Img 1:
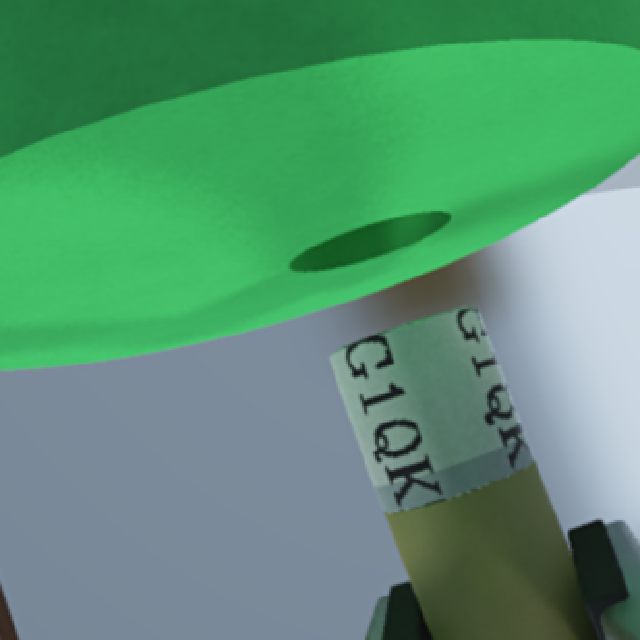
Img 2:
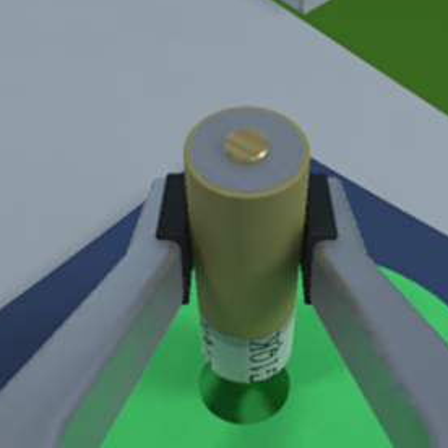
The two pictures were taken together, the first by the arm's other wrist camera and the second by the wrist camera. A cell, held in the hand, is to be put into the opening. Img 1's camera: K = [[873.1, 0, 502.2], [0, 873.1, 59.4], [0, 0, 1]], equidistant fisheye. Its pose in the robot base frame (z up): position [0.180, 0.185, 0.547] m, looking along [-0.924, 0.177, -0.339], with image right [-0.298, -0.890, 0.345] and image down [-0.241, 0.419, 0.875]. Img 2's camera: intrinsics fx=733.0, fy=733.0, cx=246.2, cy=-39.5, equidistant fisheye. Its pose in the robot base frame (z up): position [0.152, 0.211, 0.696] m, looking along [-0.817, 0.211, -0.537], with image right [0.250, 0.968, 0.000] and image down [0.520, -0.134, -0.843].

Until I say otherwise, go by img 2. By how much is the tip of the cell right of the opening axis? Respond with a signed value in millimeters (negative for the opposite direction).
0.6

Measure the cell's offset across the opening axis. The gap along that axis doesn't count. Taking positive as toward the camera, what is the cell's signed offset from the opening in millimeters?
-5.4 mm

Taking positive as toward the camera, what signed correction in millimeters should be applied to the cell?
+5.4 mm

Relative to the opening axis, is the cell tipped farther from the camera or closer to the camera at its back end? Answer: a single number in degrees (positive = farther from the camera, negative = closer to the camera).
0
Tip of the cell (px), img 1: (403, 331)
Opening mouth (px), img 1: (370, 243)
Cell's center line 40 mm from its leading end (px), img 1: (506, 606)
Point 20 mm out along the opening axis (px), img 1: (421, 389)
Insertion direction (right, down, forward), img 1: [-0.34, -0.88, 0.34]
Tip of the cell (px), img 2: (246, 344)
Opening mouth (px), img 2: (244, 384)
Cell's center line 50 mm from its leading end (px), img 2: (246, 220)
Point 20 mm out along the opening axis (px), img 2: (244, 348)
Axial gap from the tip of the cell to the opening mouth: 11.8 mm
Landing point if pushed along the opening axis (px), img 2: (246, 365)
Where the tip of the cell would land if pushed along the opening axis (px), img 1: (375, 250)
